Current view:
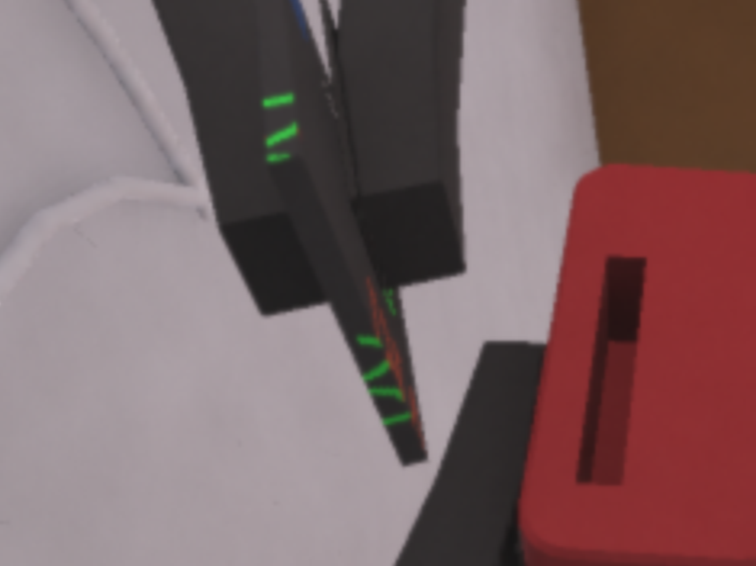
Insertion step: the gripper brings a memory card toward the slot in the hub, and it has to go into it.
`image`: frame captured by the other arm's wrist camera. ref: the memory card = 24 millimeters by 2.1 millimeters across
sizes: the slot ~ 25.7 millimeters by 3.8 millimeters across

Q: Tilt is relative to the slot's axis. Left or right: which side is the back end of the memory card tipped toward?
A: Left

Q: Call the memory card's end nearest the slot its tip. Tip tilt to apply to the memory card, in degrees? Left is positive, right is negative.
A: +5.2°

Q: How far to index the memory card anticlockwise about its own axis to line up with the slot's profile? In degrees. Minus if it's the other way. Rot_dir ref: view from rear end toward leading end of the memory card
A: -18.9

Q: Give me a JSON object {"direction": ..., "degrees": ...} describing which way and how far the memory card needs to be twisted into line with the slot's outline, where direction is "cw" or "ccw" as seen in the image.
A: {"direction": "cw", "degrees": 18.9}

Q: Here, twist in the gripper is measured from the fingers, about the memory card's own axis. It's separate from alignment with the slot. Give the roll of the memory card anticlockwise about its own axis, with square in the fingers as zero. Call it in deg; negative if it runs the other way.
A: 0.1

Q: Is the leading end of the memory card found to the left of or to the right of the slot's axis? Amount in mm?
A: 18.2 mm left

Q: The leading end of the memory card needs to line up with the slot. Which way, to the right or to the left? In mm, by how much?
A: 18.2 mm right
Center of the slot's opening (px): (613, 361)
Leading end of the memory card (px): (398, 354)
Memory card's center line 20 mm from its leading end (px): (328, 180)
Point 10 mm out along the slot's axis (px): (611, 284)
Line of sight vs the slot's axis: 38.8°
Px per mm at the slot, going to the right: 11.3
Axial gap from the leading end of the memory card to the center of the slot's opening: 1.6 mm
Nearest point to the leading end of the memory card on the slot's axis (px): (613, 350)
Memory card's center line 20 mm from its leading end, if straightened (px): (354, 180)
